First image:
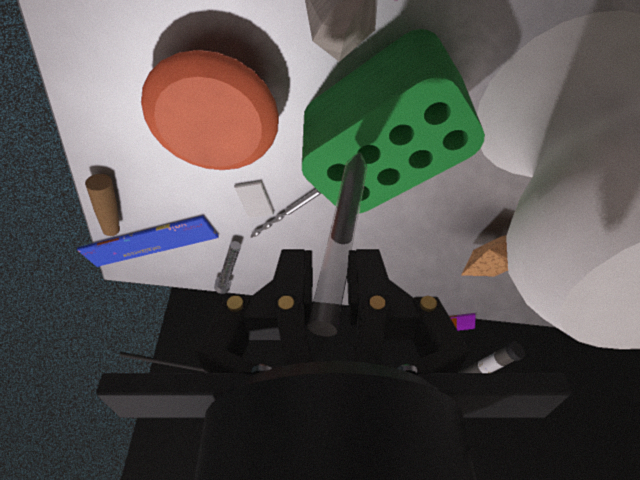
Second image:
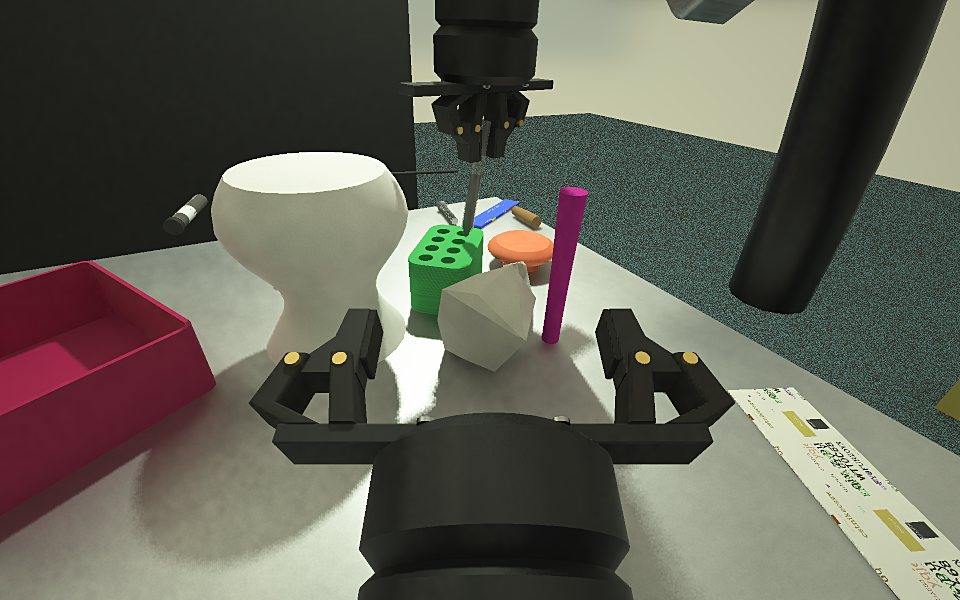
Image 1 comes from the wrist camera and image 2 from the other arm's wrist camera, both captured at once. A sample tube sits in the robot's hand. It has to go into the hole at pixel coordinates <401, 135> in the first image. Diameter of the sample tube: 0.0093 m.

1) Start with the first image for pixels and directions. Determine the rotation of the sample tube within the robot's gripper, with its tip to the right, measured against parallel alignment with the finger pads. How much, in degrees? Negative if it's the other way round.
+10.8
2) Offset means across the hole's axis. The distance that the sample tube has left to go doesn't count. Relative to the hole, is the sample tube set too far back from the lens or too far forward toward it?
Too far back from the lens, 3.4 mm.
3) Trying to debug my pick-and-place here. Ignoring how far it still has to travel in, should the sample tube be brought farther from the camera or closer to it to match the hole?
Closer
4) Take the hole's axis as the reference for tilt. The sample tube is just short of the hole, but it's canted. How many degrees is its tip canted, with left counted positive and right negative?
-10.6°
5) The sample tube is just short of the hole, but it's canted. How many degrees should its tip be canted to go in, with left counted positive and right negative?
+10.6°
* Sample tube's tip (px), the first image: (358,154)
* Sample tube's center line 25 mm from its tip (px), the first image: (350,193)
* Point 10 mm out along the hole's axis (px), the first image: (404,149)
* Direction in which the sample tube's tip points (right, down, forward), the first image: [0.19, -0.75, 0.63]
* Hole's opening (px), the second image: (453,250)
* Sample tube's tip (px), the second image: (465,237)
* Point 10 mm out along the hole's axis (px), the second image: (453,238)
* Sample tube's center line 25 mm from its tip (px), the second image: (470,205)
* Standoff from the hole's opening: 3.7 mm
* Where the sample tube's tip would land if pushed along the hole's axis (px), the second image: (465,241)
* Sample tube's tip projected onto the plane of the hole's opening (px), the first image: (358,149)
